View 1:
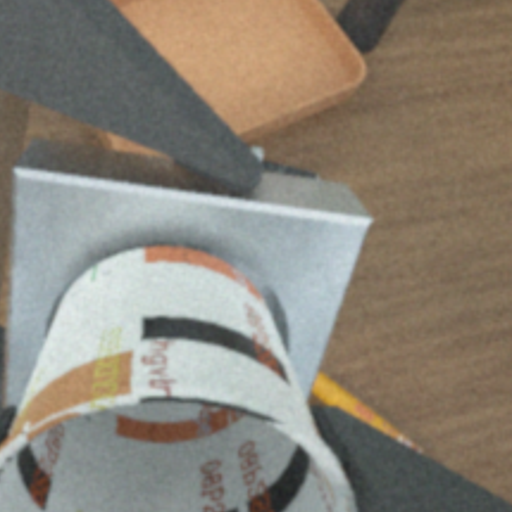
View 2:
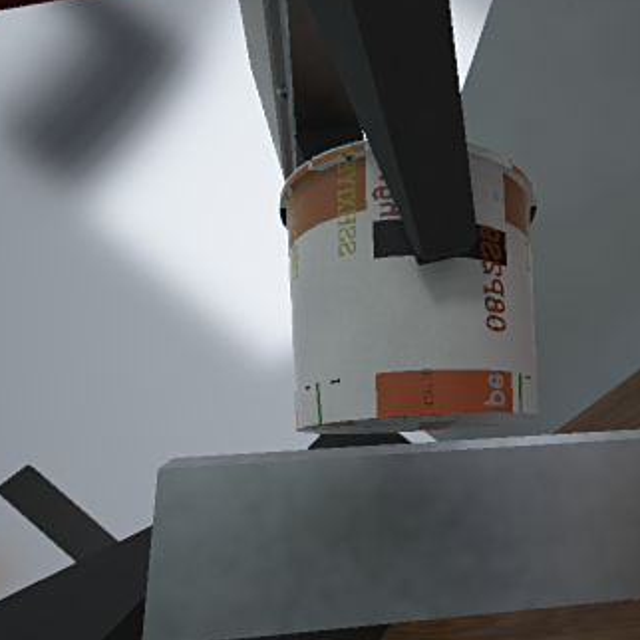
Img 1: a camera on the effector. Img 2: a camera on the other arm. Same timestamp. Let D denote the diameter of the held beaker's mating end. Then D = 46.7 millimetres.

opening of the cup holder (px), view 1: (167, 349)
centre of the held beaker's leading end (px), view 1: (163, 341)
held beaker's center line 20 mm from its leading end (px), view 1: (163, 409)
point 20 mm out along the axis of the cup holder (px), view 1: (168, 414)
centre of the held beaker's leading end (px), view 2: (419, 424)
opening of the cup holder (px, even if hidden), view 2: (447, 446)
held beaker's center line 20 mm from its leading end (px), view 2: (415, 327)
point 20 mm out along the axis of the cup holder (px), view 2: (441, 349)
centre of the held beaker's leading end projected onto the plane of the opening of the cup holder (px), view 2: (420, 448)
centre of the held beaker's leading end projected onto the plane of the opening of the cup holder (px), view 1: (163, 329)

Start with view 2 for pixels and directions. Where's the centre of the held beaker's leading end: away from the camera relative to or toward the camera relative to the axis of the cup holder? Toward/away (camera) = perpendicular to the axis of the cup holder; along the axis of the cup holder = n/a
toward

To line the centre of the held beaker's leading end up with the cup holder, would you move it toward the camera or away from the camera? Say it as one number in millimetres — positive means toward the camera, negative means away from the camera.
-2.1
